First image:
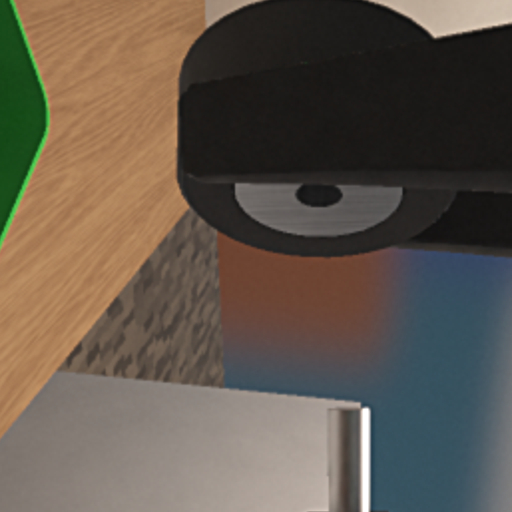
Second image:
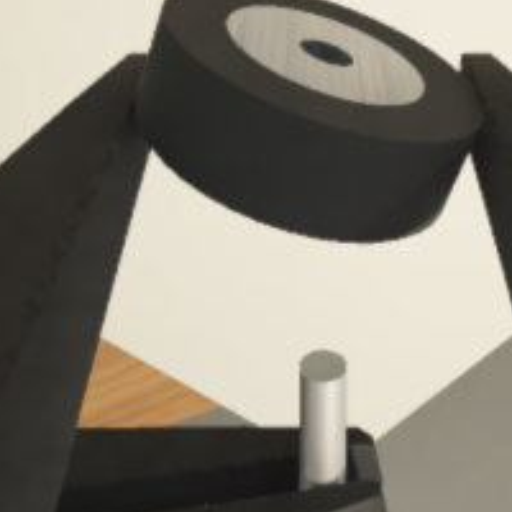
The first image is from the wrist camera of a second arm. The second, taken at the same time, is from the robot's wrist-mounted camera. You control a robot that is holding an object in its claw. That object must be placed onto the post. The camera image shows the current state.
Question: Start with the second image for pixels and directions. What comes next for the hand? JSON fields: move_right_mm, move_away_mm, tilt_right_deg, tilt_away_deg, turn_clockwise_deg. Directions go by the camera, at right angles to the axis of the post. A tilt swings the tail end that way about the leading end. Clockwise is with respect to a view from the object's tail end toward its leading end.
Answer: {"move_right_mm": 3.5, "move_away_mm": -3.4, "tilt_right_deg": -19, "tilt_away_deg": -1, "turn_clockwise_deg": 0}
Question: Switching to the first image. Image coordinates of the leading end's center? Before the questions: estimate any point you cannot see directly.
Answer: (318, 194)
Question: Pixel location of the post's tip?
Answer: (348, 408)
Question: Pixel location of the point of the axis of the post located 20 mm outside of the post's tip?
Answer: (348, 249)
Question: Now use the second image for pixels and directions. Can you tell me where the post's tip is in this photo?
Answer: (323, 365)
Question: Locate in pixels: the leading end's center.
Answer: (290, 150)
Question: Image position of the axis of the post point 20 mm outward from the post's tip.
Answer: (323, 214)
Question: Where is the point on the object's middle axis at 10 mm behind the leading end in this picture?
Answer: (321, 66)
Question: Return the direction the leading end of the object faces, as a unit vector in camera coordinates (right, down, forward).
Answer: [-0.32, 0.86, 0.39]
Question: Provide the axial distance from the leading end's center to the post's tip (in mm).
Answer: 26
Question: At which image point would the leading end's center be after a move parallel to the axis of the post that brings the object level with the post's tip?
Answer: (292, 346)
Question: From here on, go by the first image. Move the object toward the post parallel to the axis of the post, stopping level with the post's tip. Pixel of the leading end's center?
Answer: (320, 410)
